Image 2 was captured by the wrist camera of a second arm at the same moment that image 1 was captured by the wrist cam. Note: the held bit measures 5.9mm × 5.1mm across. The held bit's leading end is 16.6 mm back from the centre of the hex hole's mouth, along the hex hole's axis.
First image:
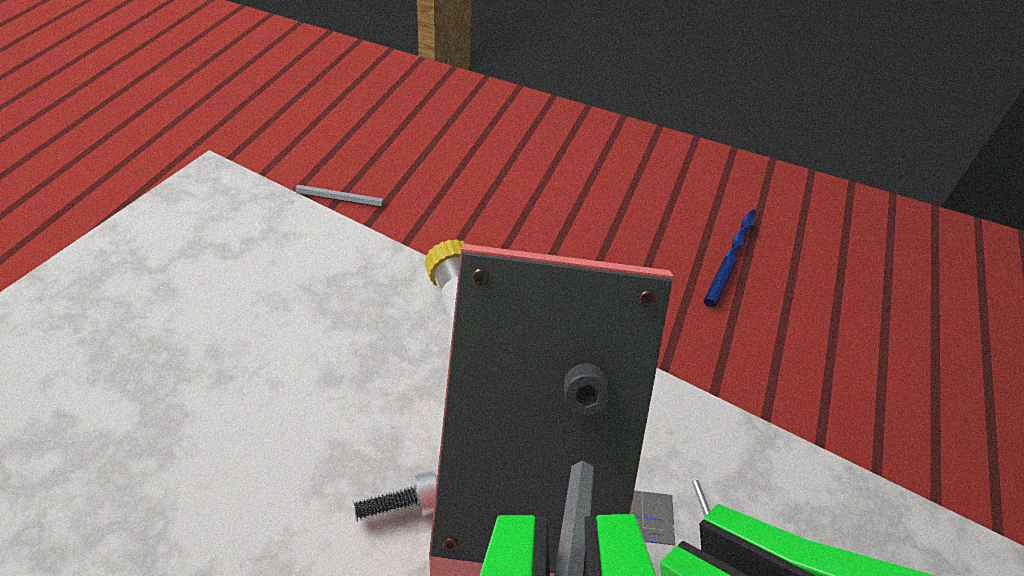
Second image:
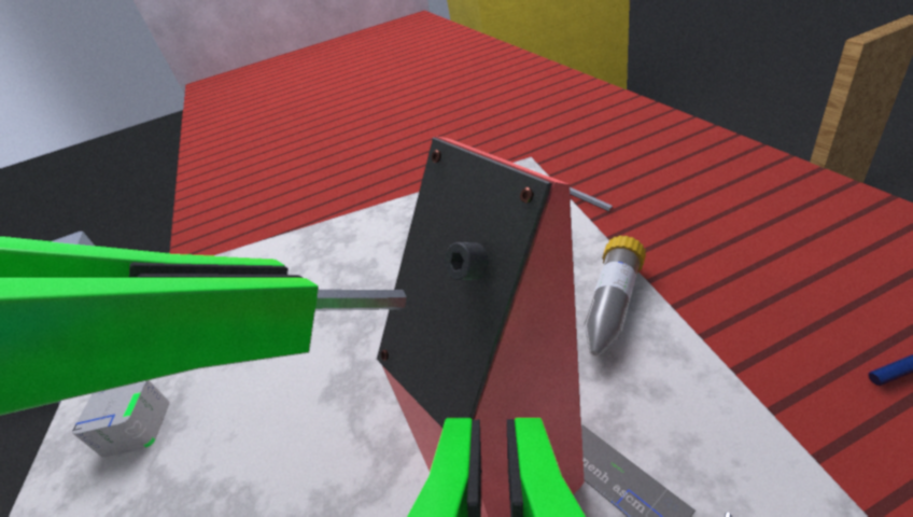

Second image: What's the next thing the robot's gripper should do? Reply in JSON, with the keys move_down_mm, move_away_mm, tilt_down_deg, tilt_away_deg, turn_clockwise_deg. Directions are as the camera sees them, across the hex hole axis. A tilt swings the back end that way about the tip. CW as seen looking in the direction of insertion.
{"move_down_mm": -10.6, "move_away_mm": -5.5, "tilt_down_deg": 3, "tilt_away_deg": -5, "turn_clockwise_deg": 10}
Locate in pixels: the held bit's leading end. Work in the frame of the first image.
(582, 471)
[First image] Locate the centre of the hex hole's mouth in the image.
(587, 396)
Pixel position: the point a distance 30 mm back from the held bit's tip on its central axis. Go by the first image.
(573, 545)
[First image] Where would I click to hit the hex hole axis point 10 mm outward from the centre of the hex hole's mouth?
(589, 412)
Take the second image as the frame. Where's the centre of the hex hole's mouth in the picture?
(456, 261)
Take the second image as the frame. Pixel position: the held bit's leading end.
(402, 299)
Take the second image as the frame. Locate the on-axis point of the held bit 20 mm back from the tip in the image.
(336, 300)
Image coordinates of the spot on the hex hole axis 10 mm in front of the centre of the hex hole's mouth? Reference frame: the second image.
(430, 261)
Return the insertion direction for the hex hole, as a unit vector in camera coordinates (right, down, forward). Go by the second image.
[0.74, -0.01, 0.68]
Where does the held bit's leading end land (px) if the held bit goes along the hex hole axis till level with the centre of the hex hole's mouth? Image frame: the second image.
(445, 296)
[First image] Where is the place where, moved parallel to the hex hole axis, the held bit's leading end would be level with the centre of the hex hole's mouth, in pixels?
(579, 438)
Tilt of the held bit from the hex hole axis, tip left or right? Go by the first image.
Right
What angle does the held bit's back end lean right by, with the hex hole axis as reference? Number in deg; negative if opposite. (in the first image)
-6
